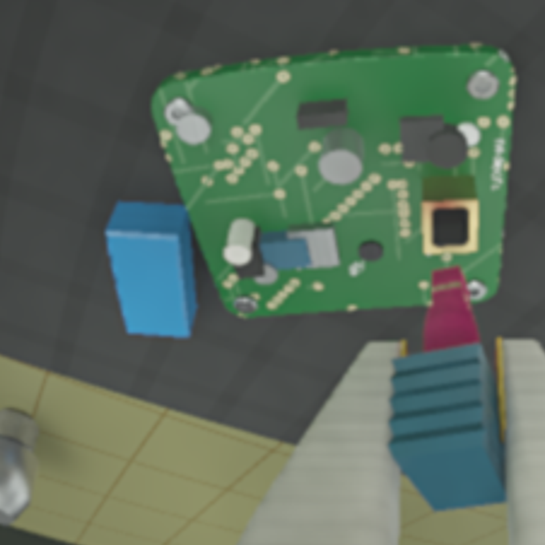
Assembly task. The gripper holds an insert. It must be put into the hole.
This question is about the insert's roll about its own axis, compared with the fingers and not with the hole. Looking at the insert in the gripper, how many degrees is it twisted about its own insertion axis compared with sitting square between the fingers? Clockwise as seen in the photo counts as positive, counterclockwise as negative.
-14°

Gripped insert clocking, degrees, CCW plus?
+14°

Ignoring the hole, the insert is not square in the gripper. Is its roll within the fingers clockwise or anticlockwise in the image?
Anticlockwise

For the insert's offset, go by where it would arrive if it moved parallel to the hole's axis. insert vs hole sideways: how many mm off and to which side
0.7 mm, left

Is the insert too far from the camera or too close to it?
Too far from the camera, by 7.3 mm.

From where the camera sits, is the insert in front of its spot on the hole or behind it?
behind

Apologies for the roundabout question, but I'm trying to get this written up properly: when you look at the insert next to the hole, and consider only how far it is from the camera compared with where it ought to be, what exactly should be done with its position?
Move it closer to the camera

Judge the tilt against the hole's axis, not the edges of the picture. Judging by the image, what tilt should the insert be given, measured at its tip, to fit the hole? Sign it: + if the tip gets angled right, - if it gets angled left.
-3°

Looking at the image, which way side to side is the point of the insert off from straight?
Right

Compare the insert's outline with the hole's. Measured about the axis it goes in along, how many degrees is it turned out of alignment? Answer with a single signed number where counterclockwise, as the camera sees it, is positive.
+15 degrees

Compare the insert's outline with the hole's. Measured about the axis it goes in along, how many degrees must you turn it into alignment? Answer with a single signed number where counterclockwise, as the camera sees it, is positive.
-15 degrees
